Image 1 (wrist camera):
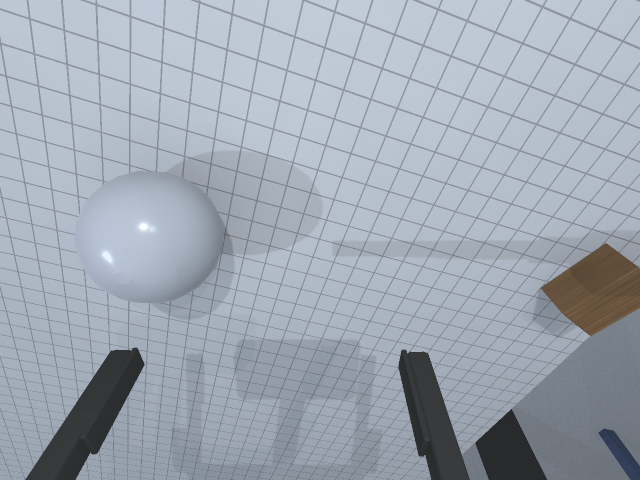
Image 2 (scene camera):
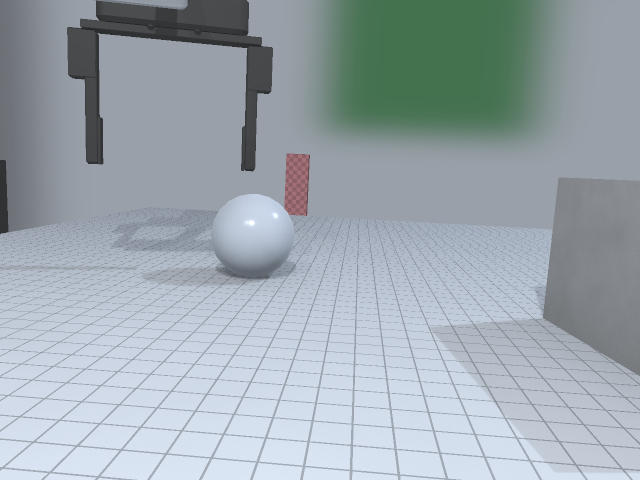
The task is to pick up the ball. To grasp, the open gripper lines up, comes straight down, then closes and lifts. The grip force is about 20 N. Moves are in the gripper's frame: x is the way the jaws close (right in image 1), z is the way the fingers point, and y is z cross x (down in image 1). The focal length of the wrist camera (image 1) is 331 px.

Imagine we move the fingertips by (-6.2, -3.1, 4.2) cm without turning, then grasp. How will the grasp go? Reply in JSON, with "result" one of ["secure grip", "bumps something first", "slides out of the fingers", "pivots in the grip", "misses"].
{"result": "secure grip"}

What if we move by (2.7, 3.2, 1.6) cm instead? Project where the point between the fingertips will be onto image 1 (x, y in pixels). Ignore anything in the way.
(333, 371)

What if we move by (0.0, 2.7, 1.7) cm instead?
(279, 363)
